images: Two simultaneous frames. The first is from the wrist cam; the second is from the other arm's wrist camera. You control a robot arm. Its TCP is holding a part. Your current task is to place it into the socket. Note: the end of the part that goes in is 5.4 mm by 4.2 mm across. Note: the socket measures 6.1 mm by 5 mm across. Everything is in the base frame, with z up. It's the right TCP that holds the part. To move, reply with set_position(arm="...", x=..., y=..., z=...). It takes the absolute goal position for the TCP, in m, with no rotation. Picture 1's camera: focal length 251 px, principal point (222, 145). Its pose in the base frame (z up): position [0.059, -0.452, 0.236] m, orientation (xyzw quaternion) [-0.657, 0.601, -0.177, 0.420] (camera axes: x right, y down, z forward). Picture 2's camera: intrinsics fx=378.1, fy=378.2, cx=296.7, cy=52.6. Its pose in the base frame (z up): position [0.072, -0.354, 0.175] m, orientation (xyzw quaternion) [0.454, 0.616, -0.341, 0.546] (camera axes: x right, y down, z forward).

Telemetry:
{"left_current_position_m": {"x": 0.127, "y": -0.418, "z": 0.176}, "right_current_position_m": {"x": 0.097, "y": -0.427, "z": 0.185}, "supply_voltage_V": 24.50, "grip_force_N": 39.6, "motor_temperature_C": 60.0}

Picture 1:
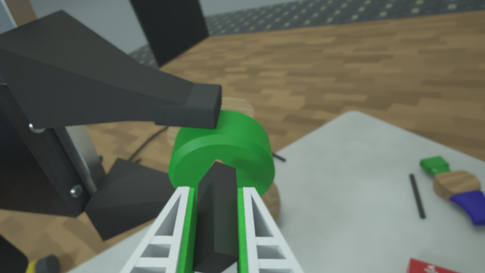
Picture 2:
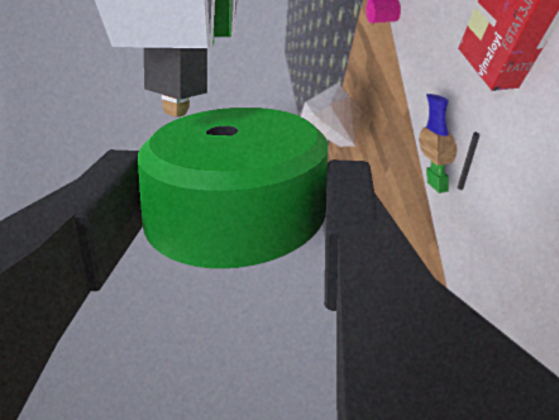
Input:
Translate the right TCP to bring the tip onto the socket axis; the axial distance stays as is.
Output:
set_position(arm="right", x=0.097, y=-0.426, z=0.176)
